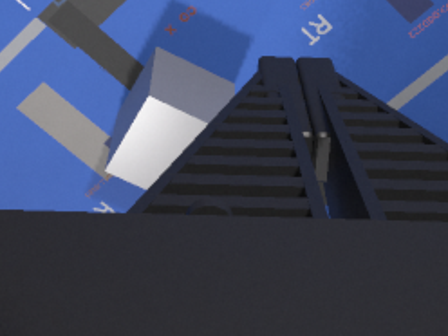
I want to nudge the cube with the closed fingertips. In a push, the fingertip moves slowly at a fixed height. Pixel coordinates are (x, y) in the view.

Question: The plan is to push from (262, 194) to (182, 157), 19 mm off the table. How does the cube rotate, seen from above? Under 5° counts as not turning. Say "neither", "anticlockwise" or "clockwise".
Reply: clockwise
